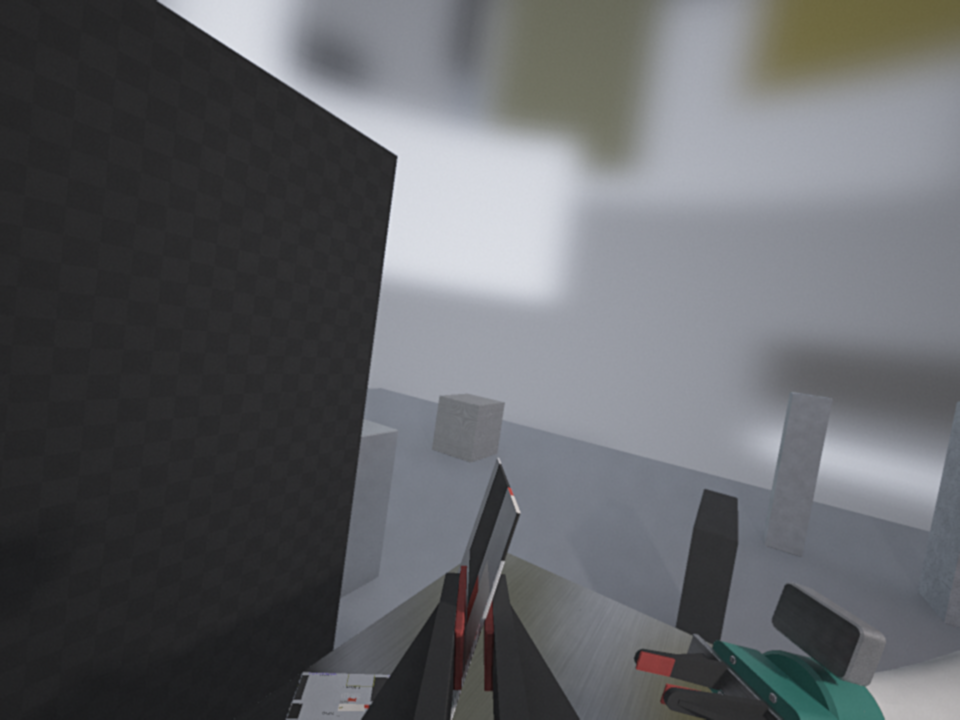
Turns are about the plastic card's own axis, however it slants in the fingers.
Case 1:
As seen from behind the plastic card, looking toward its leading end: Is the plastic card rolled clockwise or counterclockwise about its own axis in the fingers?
clockwise

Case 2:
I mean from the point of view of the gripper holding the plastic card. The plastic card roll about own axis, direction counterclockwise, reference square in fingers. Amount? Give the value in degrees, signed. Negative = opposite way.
-18.1
